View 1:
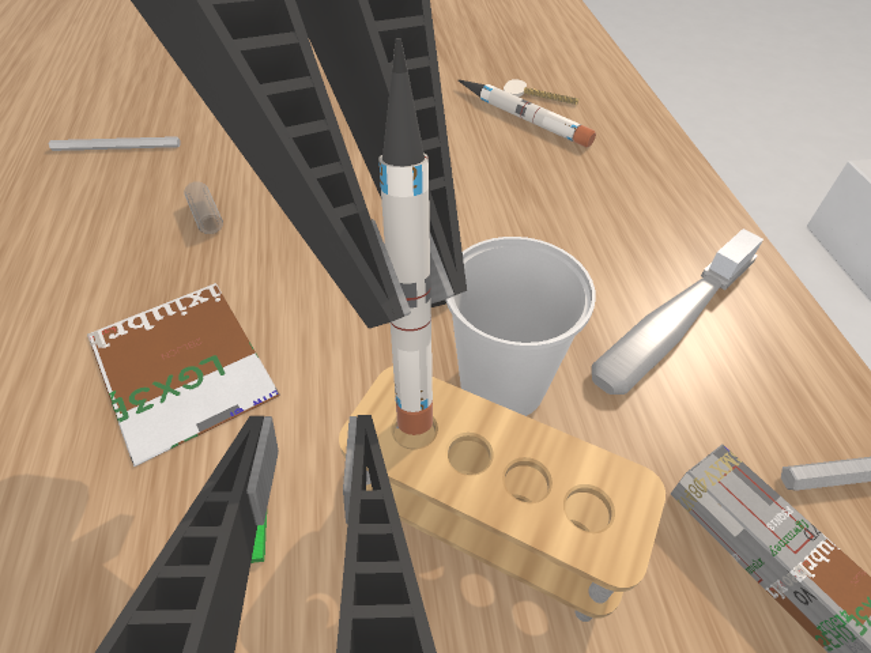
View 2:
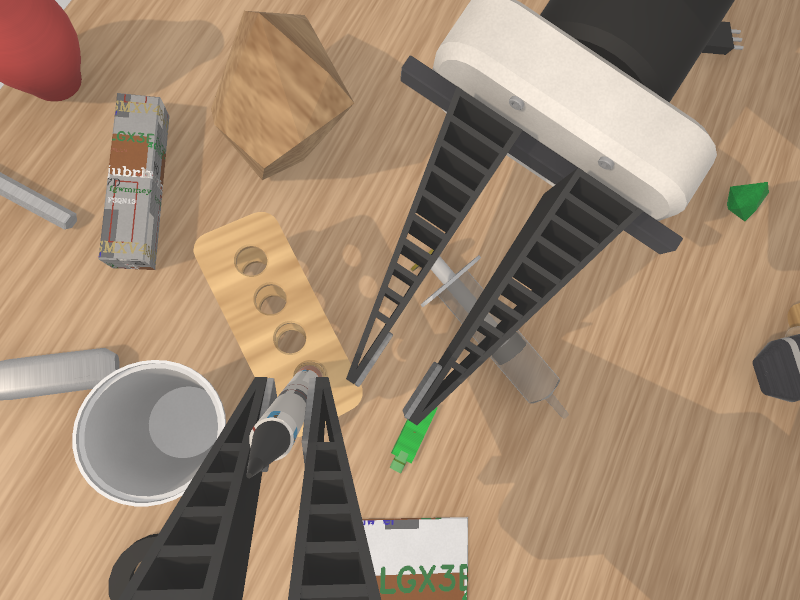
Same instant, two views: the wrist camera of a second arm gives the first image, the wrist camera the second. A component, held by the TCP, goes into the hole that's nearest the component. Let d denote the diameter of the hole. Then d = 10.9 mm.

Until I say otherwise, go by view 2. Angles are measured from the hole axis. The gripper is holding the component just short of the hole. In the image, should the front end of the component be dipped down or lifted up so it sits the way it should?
down
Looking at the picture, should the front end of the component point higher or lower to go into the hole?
lower
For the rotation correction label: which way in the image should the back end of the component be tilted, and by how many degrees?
Right, 7°
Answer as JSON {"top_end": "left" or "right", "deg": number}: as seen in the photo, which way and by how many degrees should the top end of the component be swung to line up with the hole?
{"top_end": "right", "deg": 7}
